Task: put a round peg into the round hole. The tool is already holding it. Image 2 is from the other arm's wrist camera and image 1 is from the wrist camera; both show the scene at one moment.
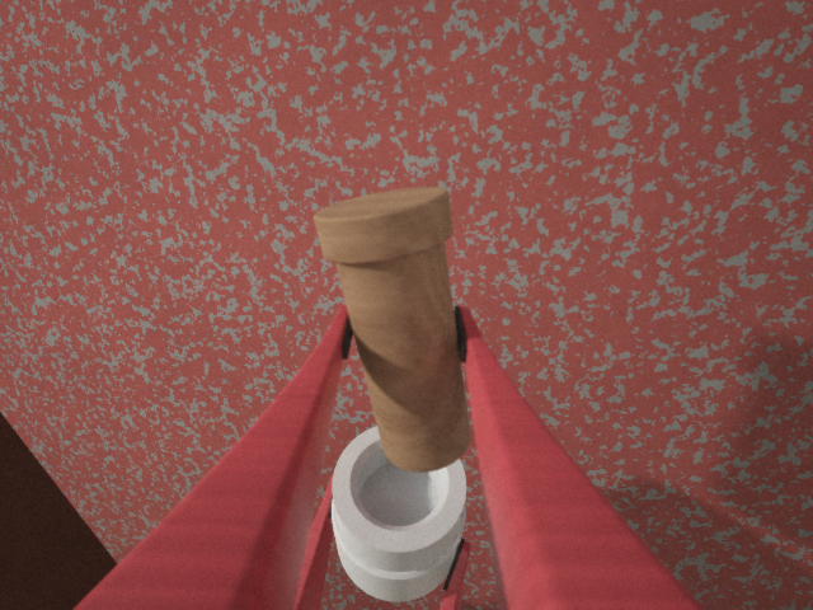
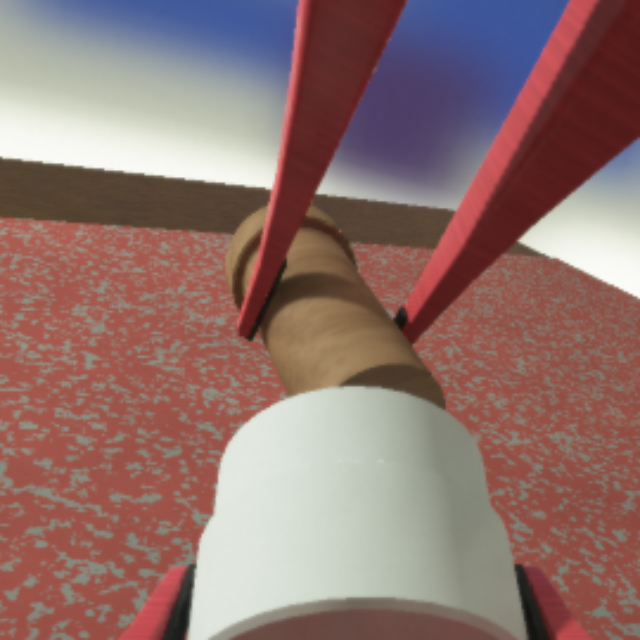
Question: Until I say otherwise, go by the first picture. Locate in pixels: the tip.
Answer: x=426, y=437
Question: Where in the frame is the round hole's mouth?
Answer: x=399, y=478
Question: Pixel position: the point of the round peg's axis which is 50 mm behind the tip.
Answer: x=391, y=258
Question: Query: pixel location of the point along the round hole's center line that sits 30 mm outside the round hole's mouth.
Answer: x=401, y=414
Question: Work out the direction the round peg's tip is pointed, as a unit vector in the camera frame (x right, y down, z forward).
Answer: [0.17, 0.90, 0.40]
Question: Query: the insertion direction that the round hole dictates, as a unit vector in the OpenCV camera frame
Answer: [-0.02, 0.79, 0.62]
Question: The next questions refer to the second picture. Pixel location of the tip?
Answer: x=380, y=426
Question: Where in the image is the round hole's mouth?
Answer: x=351, y=487
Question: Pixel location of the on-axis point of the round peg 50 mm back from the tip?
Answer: x=301, y=290
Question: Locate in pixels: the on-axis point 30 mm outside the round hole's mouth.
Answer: x=347, y=355
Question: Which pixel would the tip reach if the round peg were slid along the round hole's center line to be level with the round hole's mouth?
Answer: x=385, y=508
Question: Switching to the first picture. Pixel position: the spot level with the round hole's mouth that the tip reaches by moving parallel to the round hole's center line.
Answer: x=423, y=472
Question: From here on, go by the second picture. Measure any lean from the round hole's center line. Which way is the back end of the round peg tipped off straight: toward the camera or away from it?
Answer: The back end is tipped away from the camera.
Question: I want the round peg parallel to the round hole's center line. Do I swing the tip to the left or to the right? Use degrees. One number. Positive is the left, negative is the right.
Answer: 17
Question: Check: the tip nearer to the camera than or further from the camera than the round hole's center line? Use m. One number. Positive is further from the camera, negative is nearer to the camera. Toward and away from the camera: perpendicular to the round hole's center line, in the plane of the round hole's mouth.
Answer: 0.0052
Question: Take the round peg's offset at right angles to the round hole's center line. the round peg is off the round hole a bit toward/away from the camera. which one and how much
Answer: away, 5.2 mm
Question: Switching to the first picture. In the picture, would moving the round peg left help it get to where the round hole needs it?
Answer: Yes
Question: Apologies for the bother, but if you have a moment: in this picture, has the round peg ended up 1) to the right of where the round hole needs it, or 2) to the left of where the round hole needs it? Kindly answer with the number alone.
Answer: 1
